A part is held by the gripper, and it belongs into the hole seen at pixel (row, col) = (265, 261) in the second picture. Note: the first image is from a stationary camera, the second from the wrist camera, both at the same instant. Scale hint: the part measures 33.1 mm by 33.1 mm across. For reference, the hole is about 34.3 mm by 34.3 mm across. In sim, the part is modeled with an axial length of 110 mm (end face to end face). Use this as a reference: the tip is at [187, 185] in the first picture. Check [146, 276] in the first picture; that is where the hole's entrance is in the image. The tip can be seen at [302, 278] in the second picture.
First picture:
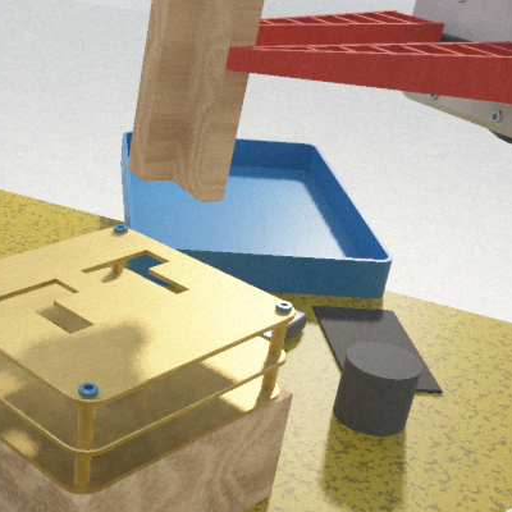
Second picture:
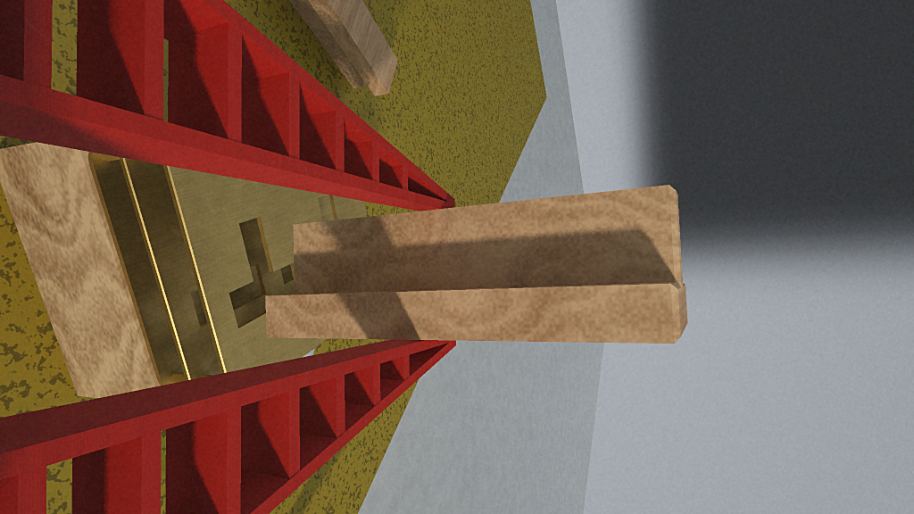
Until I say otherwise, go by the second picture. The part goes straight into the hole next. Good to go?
No. Tilt the part's back end 3 degrees away from the camera, pivoting on its tip. Roll it 18 degrees counterclockwise, as seen from its back end. Move the part 4.6 mm up in the image and 15.9 mm away from the camera. Then slide it straight in.
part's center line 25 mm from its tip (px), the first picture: [200, 116]
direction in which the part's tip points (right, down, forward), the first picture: [-0.12, 0.84, 0.53]
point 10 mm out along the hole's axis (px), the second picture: [283, 265]
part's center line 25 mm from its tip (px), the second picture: [368, 275]
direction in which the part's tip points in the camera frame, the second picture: [-0.90, 0.05, 0.43]
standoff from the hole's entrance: 31.3 mm
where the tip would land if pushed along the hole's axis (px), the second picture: [226, 279]
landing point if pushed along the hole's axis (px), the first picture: [177, 265]
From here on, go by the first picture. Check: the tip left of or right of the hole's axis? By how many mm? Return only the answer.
11.2 mm right
